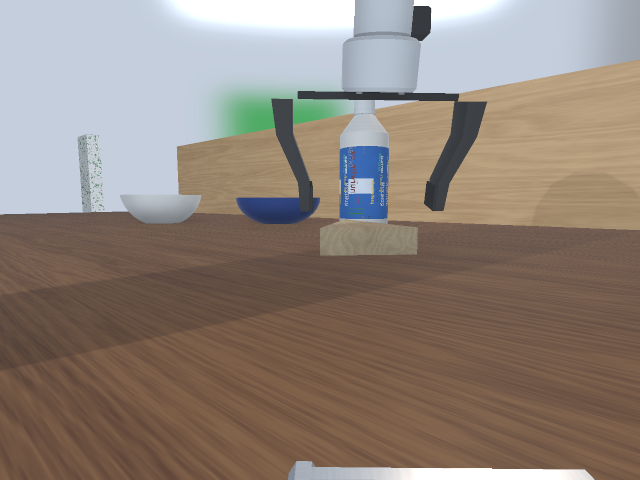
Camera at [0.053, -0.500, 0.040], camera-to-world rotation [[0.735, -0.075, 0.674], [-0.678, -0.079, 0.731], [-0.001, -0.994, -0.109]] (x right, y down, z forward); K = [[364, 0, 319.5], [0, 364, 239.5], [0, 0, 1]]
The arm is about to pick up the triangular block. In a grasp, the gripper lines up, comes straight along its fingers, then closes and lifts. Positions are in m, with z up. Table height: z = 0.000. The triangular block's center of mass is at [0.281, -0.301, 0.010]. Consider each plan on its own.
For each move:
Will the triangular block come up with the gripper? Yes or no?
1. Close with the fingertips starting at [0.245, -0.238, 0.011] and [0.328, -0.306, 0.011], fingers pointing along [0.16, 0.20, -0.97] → Yes
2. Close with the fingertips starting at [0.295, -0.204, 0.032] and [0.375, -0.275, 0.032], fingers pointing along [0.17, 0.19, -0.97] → No
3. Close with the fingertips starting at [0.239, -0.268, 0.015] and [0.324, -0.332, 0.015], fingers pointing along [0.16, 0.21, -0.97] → Yes
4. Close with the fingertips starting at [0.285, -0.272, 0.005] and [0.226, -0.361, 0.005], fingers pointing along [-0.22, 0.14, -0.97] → No
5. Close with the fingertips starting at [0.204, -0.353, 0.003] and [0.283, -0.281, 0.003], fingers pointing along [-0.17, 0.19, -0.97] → No
